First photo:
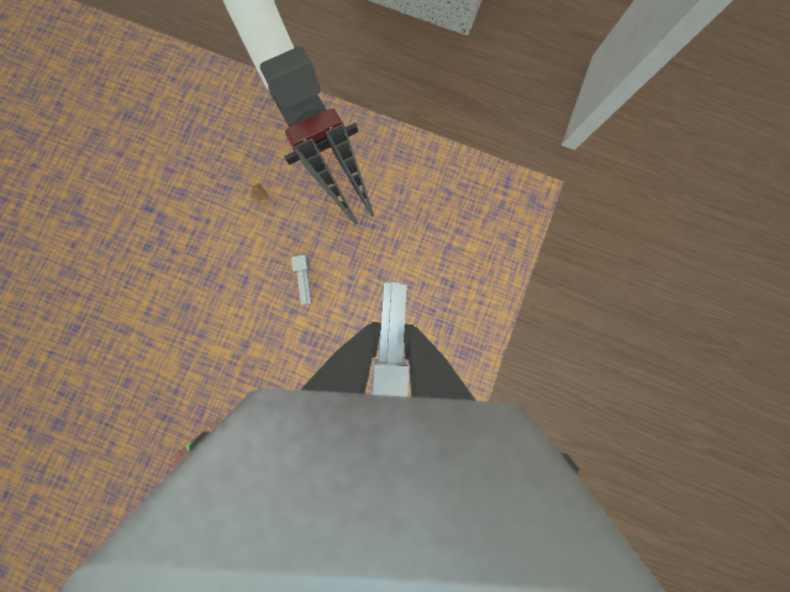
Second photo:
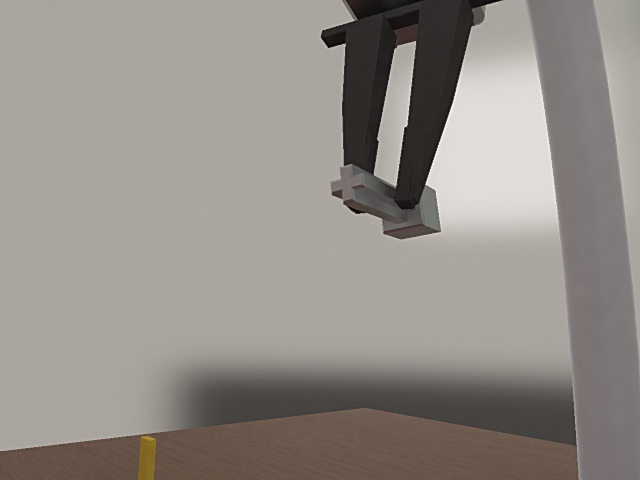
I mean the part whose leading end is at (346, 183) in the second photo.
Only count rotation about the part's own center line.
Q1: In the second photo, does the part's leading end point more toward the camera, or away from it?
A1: Toward
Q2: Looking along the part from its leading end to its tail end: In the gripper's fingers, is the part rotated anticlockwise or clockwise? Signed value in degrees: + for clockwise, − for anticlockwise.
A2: -7
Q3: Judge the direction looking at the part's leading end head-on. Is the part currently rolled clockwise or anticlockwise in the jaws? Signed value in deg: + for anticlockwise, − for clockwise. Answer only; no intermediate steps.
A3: +7
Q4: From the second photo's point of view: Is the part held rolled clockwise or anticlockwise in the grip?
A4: Anticlockwise
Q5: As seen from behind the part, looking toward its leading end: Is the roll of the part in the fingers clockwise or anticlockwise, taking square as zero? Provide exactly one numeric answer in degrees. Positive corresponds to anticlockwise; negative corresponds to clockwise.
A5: -7
